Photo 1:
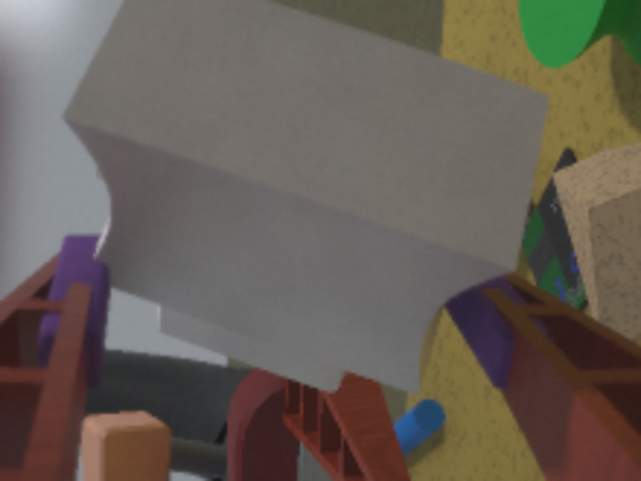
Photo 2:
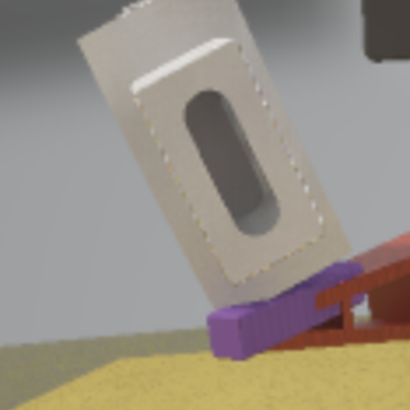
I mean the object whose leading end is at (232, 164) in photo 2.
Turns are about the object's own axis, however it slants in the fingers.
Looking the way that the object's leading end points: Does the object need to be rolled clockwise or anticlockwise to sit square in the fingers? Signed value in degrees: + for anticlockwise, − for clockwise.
+20.3
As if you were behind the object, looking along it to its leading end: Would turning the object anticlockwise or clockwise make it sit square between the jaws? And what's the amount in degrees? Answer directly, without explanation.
20.3° anticlockwise
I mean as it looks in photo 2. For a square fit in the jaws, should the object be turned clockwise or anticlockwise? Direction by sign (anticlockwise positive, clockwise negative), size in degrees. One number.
-20.3
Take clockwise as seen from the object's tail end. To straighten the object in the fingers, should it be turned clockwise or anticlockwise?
Anticlockwise
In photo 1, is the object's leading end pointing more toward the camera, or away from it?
Away
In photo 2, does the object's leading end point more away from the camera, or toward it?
Toward
